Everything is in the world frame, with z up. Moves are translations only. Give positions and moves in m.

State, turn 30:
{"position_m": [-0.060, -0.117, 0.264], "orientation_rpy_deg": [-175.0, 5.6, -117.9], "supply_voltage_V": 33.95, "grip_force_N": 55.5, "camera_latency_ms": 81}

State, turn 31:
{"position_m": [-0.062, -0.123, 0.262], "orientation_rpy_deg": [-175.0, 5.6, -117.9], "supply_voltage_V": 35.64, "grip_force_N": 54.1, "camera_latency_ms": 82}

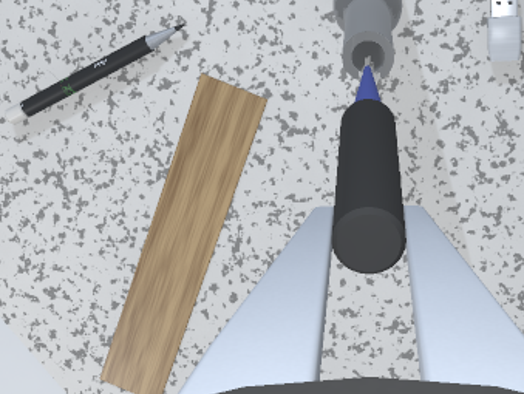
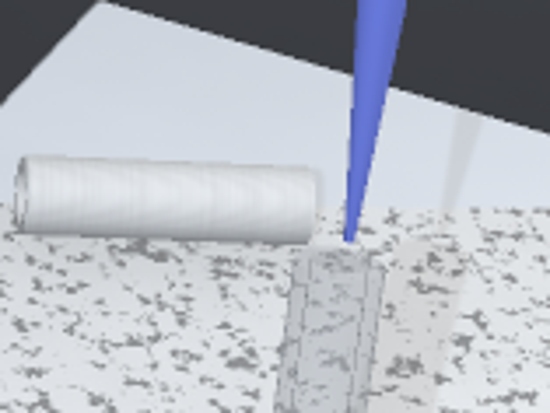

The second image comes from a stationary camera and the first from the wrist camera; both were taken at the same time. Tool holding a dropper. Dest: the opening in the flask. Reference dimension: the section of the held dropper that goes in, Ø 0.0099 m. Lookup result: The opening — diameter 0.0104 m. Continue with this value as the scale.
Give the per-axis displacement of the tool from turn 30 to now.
[-0.002, -0.006, -0.002]
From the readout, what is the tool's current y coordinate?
-0.123 m
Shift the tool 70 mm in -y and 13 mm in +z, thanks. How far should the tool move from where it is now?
[0.000, -0.070, 0.013]
